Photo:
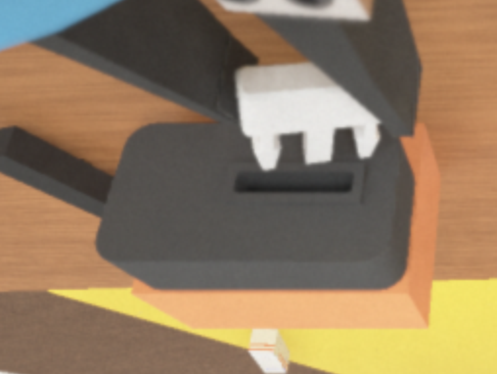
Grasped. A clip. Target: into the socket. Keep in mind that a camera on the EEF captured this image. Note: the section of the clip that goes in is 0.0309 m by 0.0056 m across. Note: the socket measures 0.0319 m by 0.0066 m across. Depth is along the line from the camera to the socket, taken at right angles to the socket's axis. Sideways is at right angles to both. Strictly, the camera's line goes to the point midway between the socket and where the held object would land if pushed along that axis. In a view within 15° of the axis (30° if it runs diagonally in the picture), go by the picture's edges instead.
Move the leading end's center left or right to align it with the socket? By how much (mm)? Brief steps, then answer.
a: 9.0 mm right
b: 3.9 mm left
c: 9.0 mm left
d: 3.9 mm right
Leading end at (316, 153), socket at (294, 181)
Gap along the axis ≈ 5.1 mm
Pushed straight in, it lands at (322, 162)
Its miss has a component of 34.3 px right
Scale that way ≈ 3.82 px/mm
Offset = 34.3 / 3.82 = 9.0 mm
Answer: c

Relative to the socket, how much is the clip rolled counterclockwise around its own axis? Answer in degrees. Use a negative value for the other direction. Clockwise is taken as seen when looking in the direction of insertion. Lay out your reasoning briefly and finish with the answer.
Across its leading end, its midline runs from (261, 160) to (369, 147)
Matched to the socket, that would run from (261, 145) to (369, 160)
So it's rolled about 17° counterclockwise
Answer: +17

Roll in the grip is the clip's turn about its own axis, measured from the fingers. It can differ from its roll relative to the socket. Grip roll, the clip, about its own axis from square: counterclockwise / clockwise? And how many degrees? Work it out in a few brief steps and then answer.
Across its leading end, its midline runs from (261, 160) to (369, 147)
Square in the fingers, that would run from (262, 142) to (369, 164)
So it's rolled about 22° counterclockwise
Answer: Counterclockwise, 22°

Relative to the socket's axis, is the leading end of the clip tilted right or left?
Left

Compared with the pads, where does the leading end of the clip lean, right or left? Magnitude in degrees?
Left, 17°
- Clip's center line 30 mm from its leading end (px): (320, 95)
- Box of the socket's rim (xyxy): [232, 170, 354, 193]
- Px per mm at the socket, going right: 3.9
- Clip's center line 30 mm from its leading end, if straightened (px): (279, 92)
